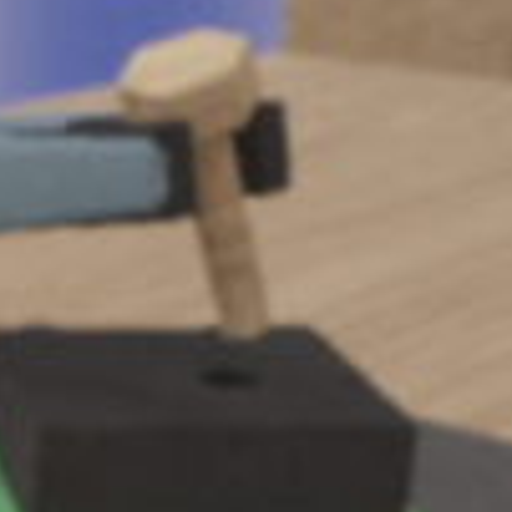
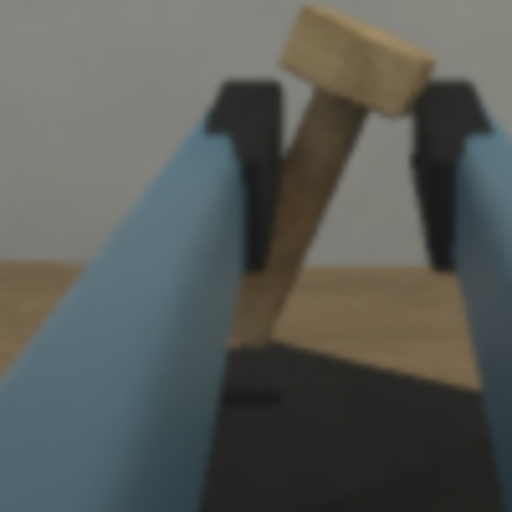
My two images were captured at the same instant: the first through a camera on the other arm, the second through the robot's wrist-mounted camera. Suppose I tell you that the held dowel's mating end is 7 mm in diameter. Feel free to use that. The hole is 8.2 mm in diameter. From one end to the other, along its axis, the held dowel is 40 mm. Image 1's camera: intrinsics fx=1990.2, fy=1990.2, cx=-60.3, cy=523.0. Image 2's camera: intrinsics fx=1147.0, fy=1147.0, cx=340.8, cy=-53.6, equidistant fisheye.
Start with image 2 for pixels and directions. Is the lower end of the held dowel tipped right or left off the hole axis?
Left

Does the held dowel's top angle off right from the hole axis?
Yes

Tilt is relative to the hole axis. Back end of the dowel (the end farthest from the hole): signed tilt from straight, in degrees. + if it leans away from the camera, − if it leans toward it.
-7°

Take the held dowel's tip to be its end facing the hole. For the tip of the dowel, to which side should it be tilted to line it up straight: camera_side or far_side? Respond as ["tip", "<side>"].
["tip", "camera_side"]
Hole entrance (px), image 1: (228, 377)
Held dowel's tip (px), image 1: (246, 323)
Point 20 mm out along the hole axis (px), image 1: (241, 234)
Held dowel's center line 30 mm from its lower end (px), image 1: (198, 128)
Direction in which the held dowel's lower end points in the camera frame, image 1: [0.29, 0.77, 0.57]
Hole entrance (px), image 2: (249, 396)
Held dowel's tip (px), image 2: (240, 332)
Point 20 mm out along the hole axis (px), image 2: (247, 234)
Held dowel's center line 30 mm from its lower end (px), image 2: (339, 106)
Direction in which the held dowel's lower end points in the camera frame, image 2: [-0.39, 0.92, 0.00]
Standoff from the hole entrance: 8 mm
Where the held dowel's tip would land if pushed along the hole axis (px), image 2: (241, 393)
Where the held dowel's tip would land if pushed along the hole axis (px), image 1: (241, 378)

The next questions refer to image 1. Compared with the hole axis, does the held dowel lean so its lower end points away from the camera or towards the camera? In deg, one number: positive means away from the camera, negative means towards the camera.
18

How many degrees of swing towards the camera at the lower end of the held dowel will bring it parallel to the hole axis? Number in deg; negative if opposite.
18

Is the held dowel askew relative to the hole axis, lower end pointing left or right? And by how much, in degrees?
Right, 16°

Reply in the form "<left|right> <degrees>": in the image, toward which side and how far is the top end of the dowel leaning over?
left 16
